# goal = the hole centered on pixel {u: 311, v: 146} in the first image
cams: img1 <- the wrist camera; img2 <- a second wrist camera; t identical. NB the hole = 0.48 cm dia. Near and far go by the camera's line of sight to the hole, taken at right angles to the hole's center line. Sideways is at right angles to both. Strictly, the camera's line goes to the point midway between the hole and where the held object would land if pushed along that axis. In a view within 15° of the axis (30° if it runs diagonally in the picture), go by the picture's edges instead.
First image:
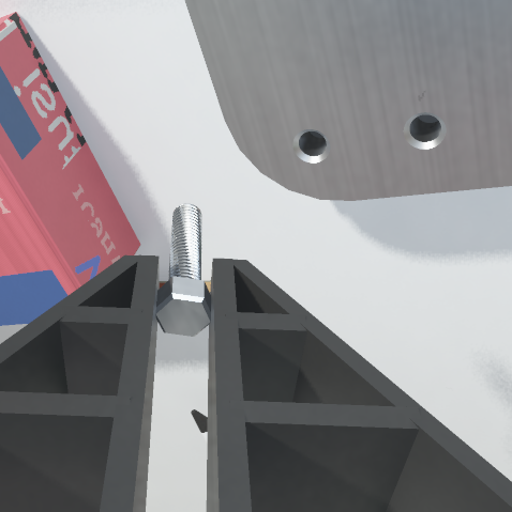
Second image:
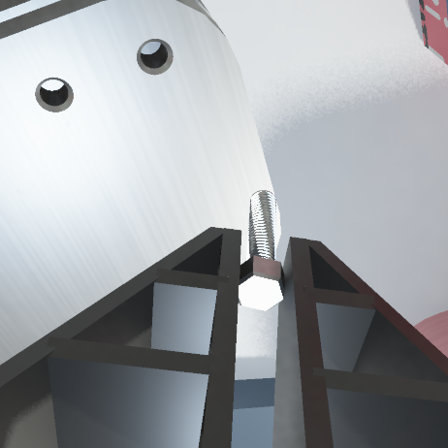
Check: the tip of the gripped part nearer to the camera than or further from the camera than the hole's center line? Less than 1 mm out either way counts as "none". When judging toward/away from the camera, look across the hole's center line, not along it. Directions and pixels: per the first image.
Nearer

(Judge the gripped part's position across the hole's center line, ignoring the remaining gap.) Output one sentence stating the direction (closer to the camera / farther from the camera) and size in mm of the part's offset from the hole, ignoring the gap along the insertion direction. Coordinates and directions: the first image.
The part is 4.0 mm closer to the camera.

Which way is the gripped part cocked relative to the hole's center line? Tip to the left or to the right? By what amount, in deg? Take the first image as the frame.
Left, 16.9 deg

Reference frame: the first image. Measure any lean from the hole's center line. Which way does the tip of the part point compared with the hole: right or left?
Left

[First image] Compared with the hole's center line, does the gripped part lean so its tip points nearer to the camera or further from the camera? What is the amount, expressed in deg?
Further, 8.8 deg

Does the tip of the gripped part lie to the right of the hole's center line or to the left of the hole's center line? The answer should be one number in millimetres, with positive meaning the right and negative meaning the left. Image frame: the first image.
-11.7

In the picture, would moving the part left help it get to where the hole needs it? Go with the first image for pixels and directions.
No
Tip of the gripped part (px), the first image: [187, 215]
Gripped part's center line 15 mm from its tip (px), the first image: [184, 288]
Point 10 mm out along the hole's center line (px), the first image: [296, 179]
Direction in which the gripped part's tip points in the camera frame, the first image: [0.03, -0.69, 0.72]
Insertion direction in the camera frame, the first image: [0.35, -0.68, 0.64]
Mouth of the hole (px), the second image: [155, 57]
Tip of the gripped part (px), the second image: [263, 200]
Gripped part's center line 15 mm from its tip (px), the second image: [260, 266]
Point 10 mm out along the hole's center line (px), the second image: [166, 82]
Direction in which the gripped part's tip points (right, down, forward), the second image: [0.03, -0.69, 0.72]
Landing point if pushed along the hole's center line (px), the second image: [207, 97]
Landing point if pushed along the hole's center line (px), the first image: [258, 94]

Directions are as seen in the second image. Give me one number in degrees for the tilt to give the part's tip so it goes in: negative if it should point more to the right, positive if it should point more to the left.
+17.8°

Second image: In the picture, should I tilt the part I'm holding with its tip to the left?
Yes
